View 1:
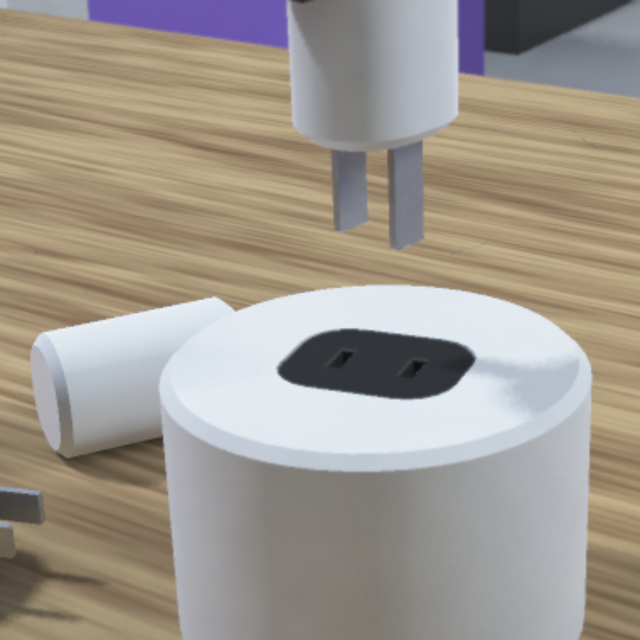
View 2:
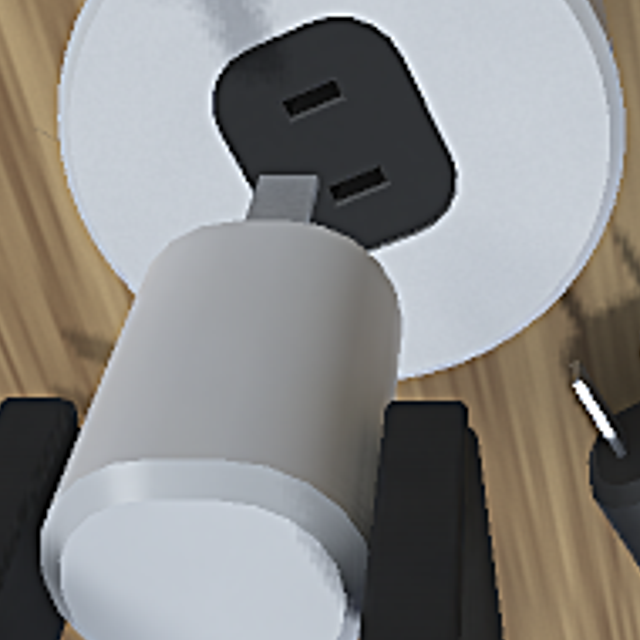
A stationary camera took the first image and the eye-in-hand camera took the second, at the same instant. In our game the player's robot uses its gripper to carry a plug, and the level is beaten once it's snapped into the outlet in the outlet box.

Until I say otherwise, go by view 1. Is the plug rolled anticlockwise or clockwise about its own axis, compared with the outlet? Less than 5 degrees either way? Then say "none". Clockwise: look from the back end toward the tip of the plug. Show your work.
Across its tip, its midline runs from (364, 241) to (392, 231)
Matched to the outlet, that would run from (371, 243) to (385, 230)
So it's rolled about 24° clockwise
Answer: Clockwise

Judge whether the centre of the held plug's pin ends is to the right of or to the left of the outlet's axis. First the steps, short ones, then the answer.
Tip at (378, 236), outlet at (376, 362)
Gap along the axis ≈ 21.0 mm
Pushed straight in, it lands at (381, 355)
Its miss has a component of 5.7 px to the right
Scale that way ≈ 6.02 px/mm
Offset = 5.7 / 6.02 = 0.9 mm
Answer: Right

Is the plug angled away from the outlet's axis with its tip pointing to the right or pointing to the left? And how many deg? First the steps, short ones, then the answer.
Tip at (378, 236)
30 mm back along its center line: (373, 52)
If it were straight, that would be at (373, 52)
The difference has a component of 0.0 px to the right
At about 6.5 px/mm, that's 0.0 / 6.5 = 0.0 mm
Its back end leans asin(0.0 / 30) = 0° that way
Answer: 0 degrees

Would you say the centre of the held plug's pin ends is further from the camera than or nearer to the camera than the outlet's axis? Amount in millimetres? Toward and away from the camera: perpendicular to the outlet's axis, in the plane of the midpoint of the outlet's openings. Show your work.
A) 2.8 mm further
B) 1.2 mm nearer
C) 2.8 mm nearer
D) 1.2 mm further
View 1: tip at (378, 236), outlet at (376, 362)
View 2: tip at (293, 231), outlet at (335, 143)
Let g be the gap along the axis, d the offset away from view 1's camera, and s the offset to the right in view 1
s ≈ 1.0 mm
In view 1 it looks 20.3 mm out along the axis: 0.91 g + 0.41 d = 20.3
In view 2 it looks 10.6 mm out along the axis: 0.42 g + 0.79 d - 0.44 s = 10.6
Solving: g = 21.1 mm, d = 2.8 mm
Answer: A
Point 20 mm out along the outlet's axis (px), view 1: (373, 248)
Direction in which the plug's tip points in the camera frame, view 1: [0.05, 0.88, 0.46]
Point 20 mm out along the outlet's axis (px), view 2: (317, 216)
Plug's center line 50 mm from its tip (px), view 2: (220, 513)
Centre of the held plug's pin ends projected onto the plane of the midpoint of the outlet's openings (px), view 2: (314, 153)

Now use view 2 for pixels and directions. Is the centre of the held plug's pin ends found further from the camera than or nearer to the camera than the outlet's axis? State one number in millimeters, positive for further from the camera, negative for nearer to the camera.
2.0
